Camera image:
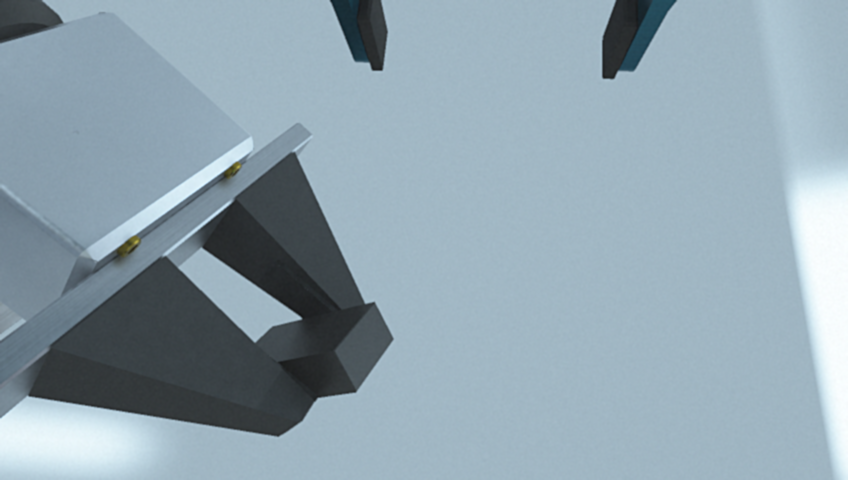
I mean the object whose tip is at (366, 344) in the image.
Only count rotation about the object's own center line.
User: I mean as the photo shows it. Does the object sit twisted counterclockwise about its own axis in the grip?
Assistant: no
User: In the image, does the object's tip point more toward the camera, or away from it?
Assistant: toward
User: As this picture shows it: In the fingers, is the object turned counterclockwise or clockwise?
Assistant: clockwise
